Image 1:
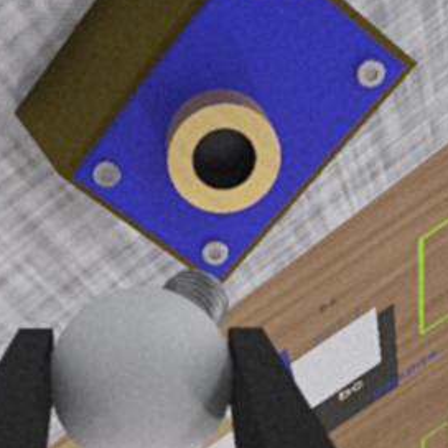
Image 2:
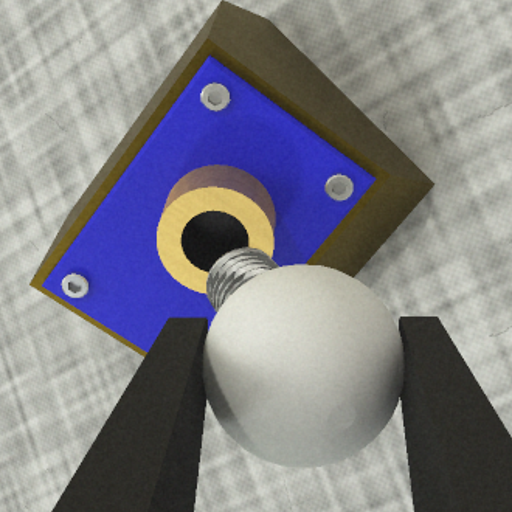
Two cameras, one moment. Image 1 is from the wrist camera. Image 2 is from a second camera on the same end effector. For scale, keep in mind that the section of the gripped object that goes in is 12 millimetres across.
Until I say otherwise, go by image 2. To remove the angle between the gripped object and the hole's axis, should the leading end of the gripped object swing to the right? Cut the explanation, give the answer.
yes

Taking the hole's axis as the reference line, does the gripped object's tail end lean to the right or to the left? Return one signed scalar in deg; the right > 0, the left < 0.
20

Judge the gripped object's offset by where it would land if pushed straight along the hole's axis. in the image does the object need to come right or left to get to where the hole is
left

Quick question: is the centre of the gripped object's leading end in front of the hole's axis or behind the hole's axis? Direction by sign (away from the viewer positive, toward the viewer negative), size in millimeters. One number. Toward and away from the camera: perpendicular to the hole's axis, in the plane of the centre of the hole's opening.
-12.9

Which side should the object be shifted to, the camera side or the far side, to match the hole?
The far side, 12.9 mm.

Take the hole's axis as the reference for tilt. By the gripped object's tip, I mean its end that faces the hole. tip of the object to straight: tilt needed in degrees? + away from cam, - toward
-4°
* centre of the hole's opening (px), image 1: (224, 159)
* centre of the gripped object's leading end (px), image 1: (196, 299)
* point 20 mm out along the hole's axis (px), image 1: (233, 191)
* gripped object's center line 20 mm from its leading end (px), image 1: (157, 354)
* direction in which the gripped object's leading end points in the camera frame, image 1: [0.34, -0.41, 0.85]
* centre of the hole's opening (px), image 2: (215, 242)
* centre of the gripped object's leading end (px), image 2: (241, 281)
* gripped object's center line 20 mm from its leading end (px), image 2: (284, 339)
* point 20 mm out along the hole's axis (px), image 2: (206, 287)
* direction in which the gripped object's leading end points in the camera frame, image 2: [-0.36, -0.40, 0.84]
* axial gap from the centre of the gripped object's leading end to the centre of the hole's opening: 42.1 mm
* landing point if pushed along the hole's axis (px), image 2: (253, 186)
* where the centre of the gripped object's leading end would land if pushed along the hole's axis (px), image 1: (185, 213)
